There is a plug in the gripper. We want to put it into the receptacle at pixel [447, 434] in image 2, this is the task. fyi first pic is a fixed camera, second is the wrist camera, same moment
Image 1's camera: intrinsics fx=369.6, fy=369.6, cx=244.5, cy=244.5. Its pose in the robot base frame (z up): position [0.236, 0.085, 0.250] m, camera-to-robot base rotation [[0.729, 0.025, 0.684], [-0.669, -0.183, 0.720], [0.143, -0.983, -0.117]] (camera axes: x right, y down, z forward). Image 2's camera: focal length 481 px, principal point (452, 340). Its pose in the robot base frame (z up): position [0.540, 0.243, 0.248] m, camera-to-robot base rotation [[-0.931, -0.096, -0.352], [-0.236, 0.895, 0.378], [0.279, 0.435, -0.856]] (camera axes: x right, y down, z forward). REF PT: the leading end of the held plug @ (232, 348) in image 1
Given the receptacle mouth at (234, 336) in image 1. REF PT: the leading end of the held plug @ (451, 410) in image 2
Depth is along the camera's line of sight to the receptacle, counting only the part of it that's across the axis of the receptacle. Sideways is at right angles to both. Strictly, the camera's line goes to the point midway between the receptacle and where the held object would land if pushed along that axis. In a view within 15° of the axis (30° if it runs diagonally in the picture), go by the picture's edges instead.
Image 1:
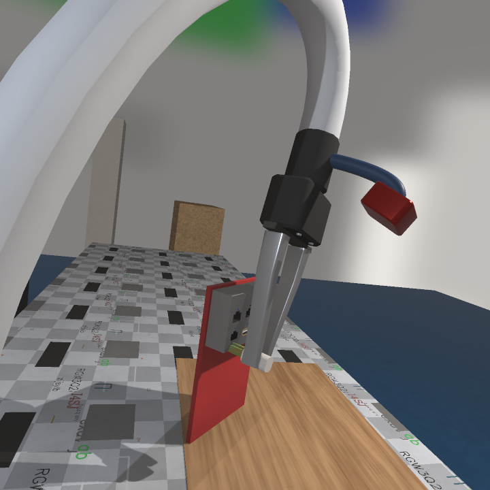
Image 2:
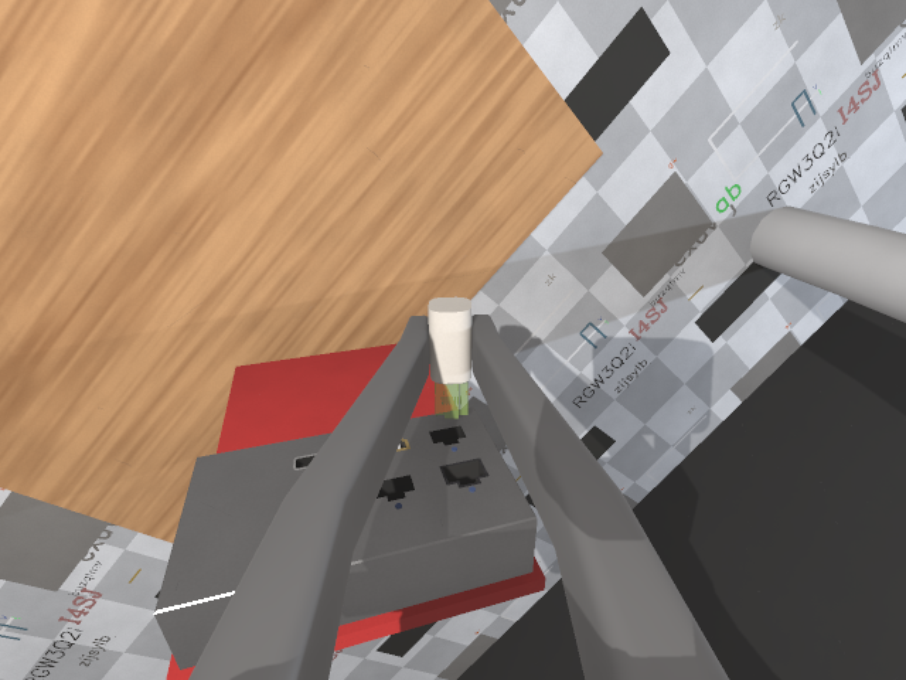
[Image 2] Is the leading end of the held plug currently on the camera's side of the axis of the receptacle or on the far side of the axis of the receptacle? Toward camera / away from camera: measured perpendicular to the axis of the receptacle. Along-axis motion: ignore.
far side

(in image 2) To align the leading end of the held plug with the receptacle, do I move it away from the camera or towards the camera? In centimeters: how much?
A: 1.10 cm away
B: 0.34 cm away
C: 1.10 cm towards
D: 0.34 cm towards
C

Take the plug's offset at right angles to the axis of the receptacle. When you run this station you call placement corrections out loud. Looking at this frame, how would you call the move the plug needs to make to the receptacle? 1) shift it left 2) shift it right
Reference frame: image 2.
1

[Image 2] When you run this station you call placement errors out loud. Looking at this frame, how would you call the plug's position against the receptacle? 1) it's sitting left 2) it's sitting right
2
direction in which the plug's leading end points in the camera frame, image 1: [-0.82, -0.22, 0.52]
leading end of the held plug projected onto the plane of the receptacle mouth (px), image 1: (230, 347)

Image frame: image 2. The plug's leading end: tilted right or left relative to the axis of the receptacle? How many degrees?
0.2° left
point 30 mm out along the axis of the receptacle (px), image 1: (260, 346)
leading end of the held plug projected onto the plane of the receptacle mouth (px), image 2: (451, 415)

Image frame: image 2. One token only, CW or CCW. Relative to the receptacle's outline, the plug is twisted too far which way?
CW

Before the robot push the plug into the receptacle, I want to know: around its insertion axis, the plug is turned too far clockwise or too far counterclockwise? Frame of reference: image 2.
Too far clockwise
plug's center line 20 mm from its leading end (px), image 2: (450, 362)
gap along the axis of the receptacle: 0.24 cm
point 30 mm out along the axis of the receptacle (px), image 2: (445, 360)

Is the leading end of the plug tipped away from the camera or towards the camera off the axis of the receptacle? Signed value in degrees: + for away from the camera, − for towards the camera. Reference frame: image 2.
-2.1

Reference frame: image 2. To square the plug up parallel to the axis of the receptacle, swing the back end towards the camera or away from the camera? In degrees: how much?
2.1° towards
